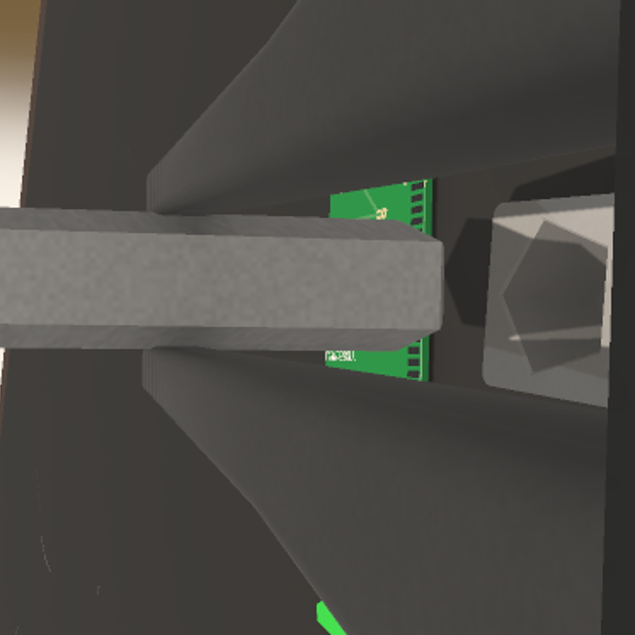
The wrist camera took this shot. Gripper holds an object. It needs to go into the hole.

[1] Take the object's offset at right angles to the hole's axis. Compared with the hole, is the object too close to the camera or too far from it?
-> Too far
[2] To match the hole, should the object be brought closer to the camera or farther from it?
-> Closer
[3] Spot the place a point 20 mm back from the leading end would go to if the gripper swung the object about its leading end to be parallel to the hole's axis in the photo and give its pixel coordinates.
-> (255, 276)
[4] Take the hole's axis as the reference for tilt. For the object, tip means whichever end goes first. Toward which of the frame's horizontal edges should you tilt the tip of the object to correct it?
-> Toward the bottom edge
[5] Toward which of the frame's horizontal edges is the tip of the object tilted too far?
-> Toward the top edge
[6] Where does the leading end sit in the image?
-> (416, 285)
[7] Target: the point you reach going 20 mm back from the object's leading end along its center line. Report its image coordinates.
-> (252, 282)
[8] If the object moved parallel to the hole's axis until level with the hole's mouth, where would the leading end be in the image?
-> (535, 293)
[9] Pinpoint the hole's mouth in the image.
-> (553, 297)
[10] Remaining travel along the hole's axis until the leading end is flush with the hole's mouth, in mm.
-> 15.8 mm
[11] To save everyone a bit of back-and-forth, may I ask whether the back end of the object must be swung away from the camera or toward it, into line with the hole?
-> Toward
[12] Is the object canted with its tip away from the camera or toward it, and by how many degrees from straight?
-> Tip toward the camera, 2°
